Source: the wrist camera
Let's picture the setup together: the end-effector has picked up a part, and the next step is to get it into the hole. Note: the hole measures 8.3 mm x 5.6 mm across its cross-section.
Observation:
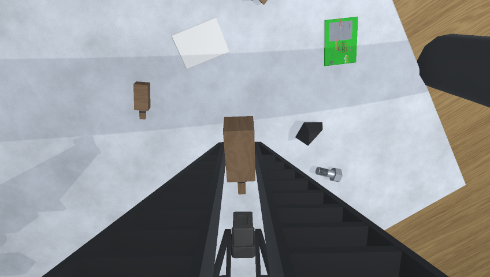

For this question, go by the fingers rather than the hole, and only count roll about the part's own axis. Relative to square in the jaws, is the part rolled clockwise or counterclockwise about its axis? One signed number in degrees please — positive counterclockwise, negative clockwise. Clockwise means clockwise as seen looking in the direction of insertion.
0
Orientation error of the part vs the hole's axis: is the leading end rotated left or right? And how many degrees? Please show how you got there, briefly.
Leading end at [242, 190]
30 mm back along its center line: [239, 149]
If it were straight, that would be at [241, 149]
The difference has a component of 1.7 px left
At about 1.78 px/mm, that's 1.7 / 1.78 = 1.0 mm
Its tail end leans asin(1.0 / 30) = 2° that way, so its leading end points right
So: 2° right
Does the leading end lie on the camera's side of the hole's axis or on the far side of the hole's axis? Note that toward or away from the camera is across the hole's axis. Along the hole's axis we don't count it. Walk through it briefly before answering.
Leading end at [242, 190], hole at [242, 219]
Gap along the axis ≈ 14.0 mm
Pushed straight in, it lands at [242, 207]
Its miss has a component of 12.0 px away from the camera
Scale that way ≈ 1.15 px/mm
Offset = 12.0 / 1.15 = 10.4 mm
So: Far side
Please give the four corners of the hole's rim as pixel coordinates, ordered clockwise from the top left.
[238, 214], [247, 214], [247, 224], [238, 224]
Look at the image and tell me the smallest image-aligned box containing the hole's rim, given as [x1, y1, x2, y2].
[238, 214, 247, 224]
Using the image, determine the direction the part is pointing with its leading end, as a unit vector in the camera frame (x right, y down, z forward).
[0.03, 0.86, 0.50]
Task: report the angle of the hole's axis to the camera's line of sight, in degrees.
45
